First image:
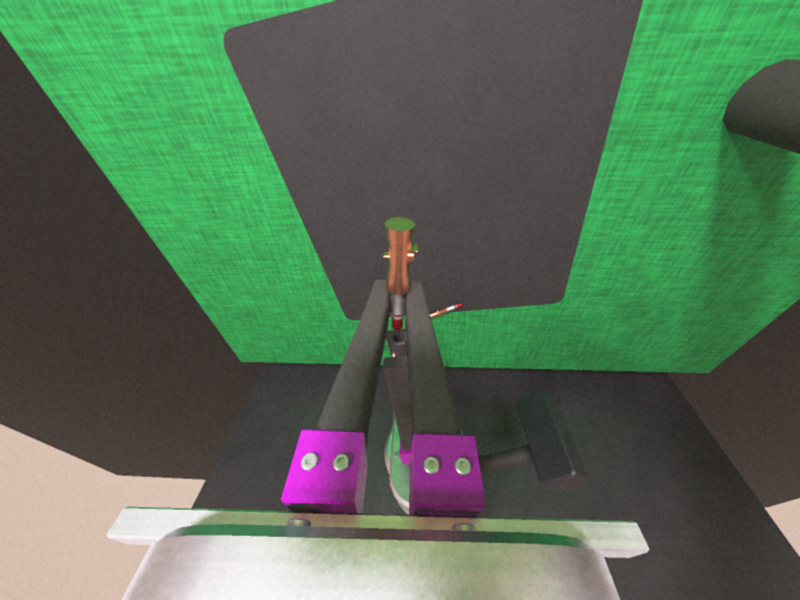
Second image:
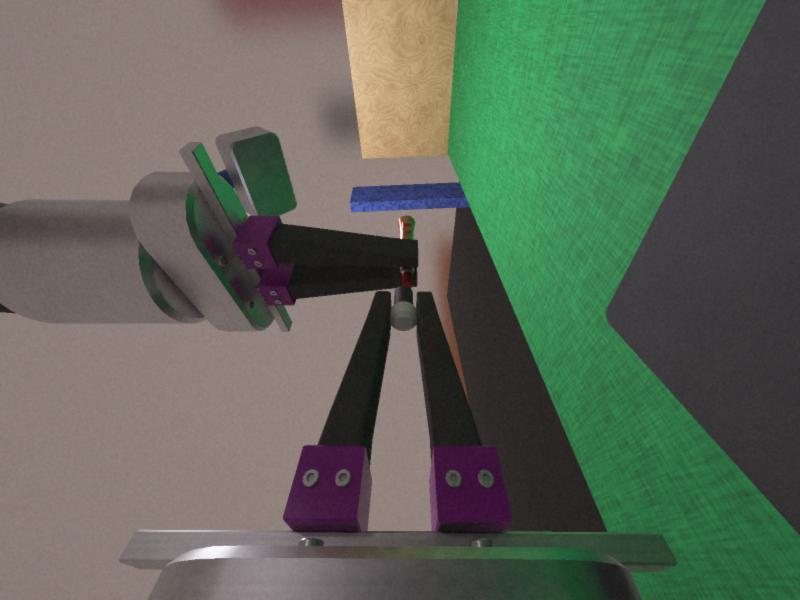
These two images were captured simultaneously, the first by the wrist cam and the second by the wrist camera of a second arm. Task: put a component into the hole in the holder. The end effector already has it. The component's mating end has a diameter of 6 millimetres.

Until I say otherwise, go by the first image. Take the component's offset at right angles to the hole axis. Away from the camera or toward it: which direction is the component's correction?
Toward the camera.

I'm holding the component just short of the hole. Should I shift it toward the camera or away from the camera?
I should shift it toward the camera.

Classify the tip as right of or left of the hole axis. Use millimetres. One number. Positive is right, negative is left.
0

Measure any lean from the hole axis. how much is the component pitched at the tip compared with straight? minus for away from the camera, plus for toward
-3°

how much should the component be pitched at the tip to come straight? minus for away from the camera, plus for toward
+3°

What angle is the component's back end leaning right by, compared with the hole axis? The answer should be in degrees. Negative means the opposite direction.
11

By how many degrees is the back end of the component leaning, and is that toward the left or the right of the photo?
11°, toward the right.
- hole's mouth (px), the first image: (399, 337)
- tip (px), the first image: (397, 326)
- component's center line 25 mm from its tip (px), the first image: (398, 289)
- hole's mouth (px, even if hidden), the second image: (403, 292)
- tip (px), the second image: (407, 285)
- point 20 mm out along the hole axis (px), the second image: (403, 272)
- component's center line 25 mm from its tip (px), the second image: (406, 255)
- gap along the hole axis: 6 mm
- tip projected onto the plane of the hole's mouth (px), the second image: (407, 292)
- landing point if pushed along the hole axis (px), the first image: (399, 334)
